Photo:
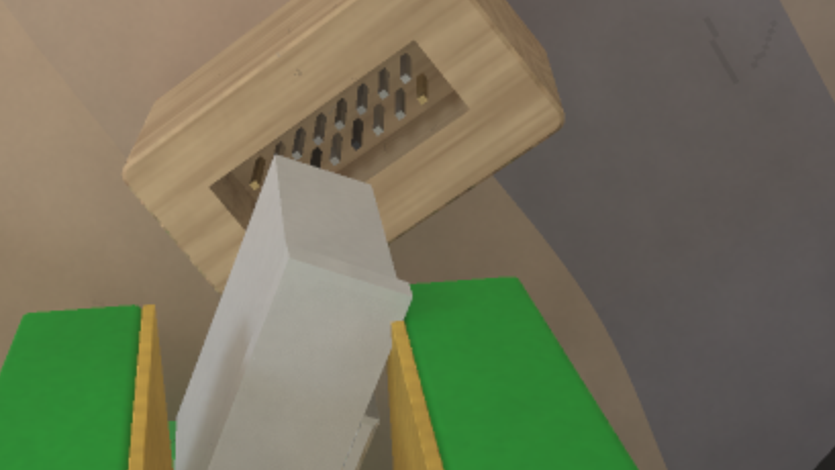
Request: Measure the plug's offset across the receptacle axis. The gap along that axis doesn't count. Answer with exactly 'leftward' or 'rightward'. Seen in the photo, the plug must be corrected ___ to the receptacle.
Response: rightward
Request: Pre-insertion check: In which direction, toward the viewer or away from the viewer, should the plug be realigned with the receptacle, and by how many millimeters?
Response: Toward the viewer, 3 mm
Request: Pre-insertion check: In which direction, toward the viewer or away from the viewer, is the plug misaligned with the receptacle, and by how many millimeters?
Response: Away from the viewer, 3 mm
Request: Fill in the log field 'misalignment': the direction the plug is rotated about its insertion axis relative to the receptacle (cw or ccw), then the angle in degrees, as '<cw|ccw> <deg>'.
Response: ccw 32
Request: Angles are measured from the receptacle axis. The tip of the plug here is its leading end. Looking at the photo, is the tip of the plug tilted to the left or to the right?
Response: To the left.
